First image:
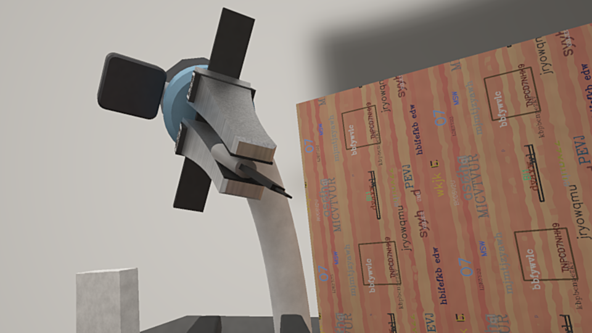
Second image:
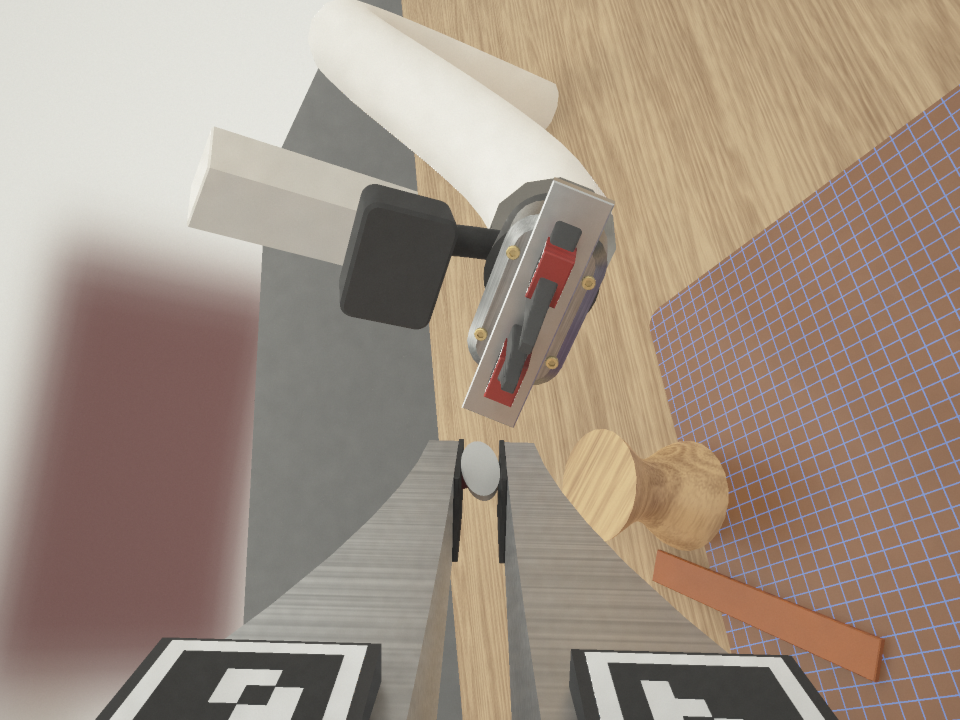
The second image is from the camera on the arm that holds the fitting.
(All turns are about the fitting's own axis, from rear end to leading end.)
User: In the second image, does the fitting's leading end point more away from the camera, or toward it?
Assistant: Away
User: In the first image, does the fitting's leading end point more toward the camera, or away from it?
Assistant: Toward
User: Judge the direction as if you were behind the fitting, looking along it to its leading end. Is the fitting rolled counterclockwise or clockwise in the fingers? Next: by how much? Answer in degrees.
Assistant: Counterclockwise, 15°
